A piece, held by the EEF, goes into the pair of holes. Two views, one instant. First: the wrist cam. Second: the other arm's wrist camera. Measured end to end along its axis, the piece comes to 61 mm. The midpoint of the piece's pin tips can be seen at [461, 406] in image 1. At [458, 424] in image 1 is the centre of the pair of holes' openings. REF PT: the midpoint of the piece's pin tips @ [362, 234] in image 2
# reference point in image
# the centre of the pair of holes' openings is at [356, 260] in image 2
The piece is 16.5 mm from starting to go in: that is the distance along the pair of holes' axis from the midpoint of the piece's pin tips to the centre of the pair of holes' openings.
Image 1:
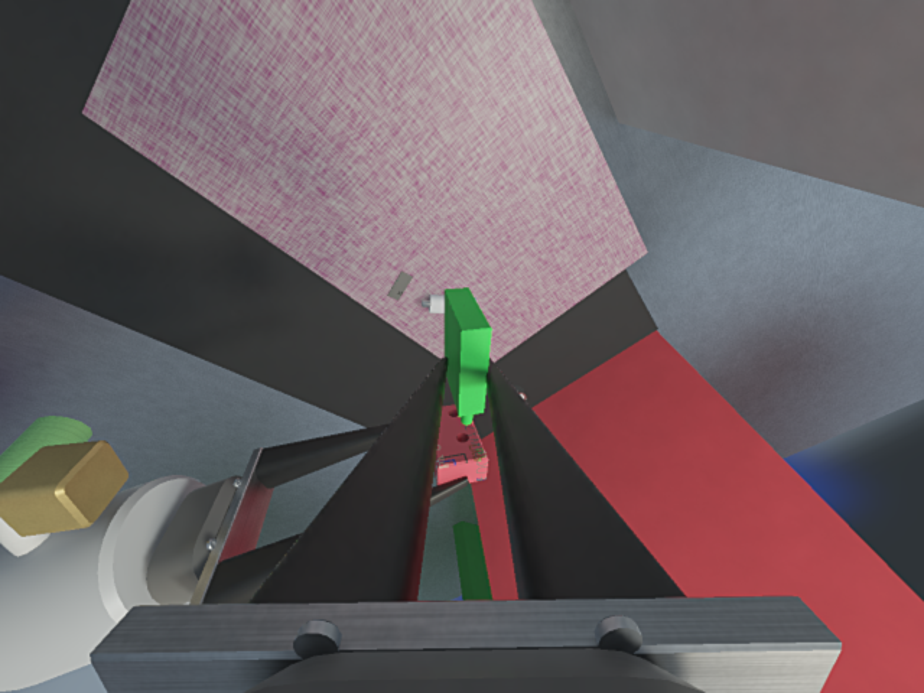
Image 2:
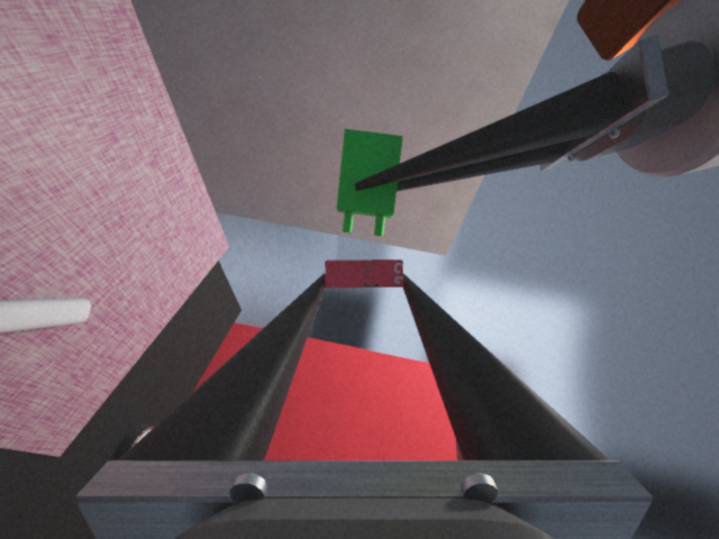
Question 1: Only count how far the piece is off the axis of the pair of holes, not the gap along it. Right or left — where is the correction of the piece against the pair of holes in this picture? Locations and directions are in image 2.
Left
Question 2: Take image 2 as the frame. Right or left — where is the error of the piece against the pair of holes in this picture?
Right
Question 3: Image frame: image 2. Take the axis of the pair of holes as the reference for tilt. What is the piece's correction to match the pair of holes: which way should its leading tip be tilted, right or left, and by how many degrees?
Right, 7 degrees
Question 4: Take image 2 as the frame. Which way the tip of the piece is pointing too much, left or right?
It points too much to the left.
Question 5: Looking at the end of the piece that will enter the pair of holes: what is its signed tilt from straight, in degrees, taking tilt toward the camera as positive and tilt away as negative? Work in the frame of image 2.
-2°
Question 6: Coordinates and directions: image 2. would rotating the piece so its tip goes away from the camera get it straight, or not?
no
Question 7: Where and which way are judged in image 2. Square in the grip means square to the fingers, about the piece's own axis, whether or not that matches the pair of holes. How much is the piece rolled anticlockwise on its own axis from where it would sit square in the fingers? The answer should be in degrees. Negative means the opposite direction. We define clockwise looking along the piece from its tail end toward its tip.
14
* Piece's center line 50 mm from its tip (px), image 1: [464, 327]
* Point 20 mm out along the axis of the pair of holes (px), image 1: [459, 396]
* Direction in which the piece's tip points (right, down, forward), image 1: [-0.04, 0.80, 0.60]
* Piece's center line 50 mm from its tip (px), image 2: [371, 153]
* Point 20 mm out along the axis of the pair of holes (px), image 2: [356, 228]
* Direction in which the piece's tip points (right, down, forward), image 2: [-0.11, 0.99, 0.07]
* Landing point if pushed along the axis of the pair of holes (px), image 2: [362, 260]
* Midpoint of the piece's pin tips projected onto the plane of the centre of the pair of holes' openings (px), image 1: [460, 429]
